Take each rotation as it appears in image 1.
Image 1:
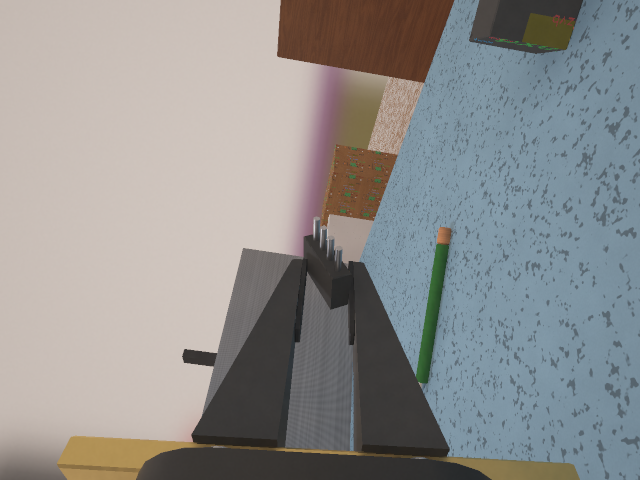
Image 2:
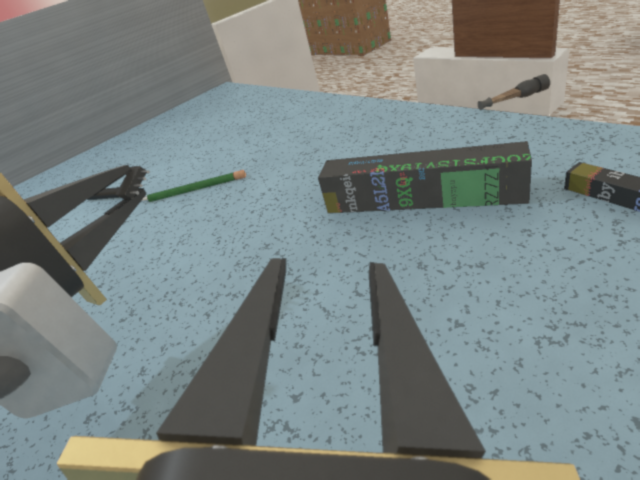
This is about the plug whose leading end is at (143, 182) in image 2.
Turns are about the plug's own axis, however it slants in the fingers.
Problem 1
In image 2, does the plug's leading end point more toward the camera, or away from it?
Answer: toward
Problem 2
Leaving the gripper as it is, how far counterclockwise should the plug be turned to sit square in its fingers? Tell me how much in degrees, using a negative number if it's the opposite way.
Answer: -26
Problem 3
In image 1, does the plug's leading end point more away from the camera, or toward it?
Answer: toward
